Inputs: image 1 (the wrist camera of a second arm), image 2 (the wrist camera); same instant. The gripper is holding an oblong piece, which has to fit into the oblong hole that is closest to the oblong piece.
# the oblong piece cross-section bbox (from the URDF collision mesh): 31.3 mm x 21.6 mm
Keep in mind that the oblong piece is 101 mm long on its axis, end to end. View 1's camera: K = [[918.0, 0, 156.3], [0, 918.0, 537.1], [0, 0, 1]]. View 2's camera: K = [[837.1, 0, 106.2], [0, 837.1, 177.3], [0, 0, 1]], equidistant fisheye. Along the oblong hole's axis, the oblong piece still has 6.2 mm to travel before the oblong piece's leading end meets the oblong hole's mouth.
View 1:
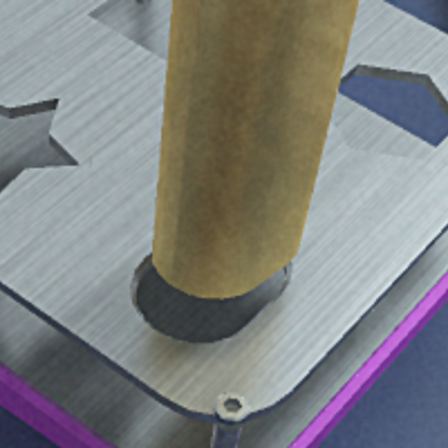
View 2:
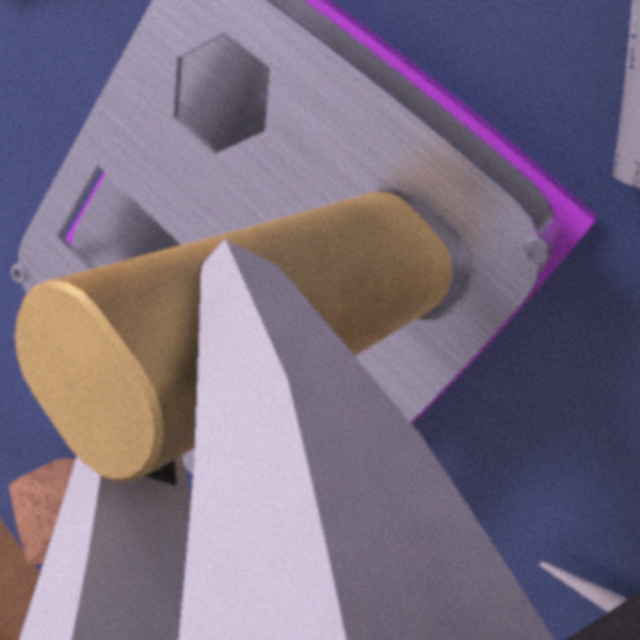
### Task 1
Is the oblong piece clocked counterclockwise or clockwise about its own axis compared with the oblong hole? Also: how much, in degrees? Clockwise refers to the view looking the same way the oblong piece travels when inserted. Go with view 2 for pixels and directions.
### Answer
4° clockwise

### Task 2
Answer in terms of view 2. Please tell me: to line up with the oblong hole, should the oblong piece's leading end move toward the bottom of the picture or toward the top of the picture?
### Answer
down

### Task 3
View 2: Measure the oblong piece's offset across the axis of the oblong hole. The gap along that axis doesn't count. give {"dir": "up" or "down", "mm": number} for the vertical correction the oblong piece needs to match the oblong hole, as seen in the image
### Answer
{"dir": "down", "mm": 2.0}

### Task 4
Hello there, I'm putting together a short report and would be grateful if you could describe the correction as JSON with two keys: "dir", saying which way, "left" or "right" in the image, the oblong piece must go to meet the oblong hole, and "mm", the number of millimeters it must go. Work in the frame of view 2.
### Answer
{"dir": "right", "mm": 1.0}

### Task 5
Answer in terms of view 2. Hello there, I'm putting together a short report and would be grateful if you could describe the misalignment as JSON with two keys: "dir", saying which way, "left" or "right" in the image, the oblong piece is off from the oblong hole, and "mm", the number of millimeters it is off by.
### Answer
{"dir": "left", "mm": 1.0}

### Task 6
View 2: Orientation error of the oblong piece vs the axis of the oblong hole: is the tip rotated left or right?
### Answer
right
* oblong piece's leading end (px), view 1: (226, 250)
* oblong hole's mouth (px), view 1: (212, 276)
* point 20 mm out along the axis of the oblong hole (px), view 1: (224, 195)
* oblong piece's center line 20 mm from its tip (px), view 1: (242, 154)
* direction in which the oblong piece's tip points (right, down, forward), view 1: [-0.07, 0.55, 0.83]
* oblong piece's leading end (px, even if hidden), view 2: (396, 252)
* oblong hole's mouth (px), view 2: (408, 255)
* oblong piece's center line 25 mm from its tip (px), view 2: (346, 274)
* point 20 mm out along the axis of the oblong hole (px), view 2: (381, 275)
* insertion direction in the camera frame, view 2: [0.61, -0.13, 0.78]
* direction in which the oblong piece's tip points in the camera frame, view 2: [0.70, -0.11, 0.71]
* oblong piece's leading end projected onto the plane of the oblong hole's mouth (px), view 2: (404, 246)
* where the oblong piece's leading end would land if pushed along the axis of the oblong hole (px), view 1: (222, 273)
